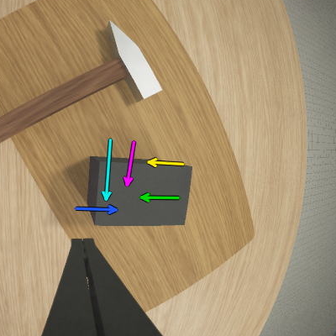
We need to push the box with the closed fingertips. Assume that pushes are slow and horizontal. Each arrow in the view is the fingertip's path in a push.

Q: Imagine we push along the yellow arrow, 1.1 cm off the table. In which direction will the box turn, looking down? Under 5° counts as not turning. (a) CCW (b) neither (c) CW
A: a

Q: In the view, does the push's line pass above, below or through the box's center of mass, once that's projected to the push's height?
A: Above it

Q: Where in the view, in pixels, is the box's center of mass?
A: (134, 187)

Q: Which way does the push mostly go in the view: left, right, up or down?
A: left

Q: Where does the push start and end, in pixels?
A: From (182, 164) to (149, 162)
